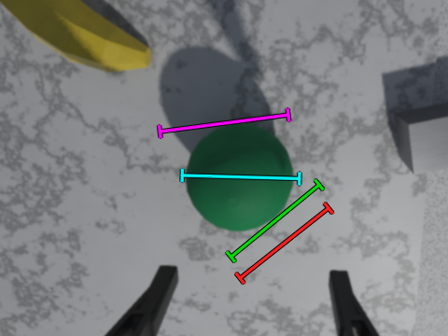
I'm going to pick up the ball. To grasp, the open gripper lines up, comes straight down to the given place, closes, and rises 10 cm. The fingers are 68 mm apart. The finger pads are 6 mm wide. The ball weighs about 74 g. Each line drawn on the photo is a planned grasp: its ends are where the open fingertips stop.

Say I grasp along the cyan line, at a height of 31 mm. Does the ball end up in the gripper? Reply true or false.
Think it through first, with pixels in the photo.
Open fingertips: [182, 175] and [299, 178]
Way in: clear.
The fingers overlap it by 30 mm from their tips.
Width at the pads: 61 mm
Once gripped, the pads press on it head-on.
Weight: about 74 g
Center of mass: [240, 176], 1 mm horizontally from the middle of where it's gripped
The pads can hold that.
Answer: true
